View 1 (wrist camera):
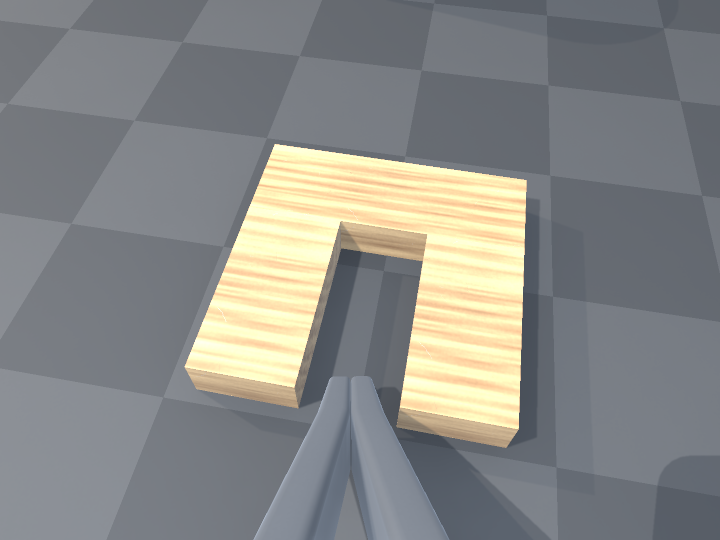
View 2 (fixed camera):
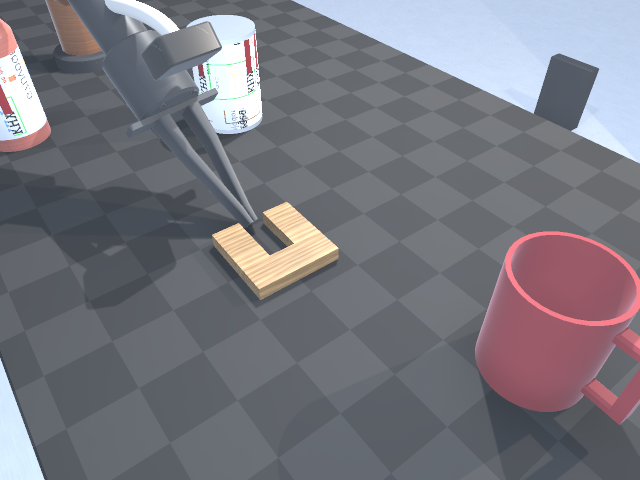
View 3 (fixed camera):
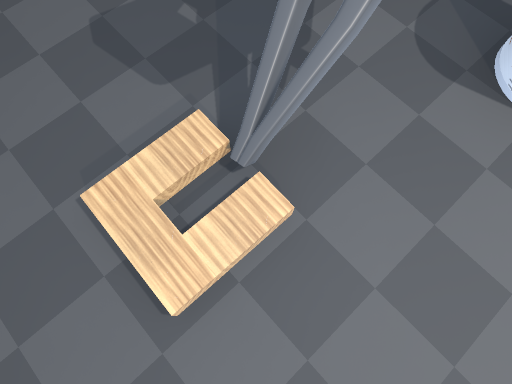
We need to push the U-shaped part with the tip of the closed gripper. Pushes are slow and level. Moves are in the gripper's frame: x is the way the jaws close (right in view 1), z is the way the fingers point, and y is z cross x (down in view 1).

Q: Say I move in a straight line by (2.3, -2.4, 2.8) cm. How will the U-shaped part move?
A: It slides, and turns counterclockwise by about 15° (seen from above).

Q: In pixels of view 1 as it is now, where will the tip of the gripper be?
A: (431, 282)

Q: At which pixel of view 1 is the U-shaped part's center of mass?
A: (377, 265)

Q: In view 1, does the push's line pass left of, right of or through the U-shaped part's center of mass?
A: Right of it

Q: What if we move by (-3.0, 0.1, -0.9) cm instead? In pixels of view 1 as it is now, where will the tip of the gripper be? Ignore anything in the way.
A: (220, 430)

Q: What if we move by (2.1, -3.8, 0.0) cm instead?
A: (443, 255)
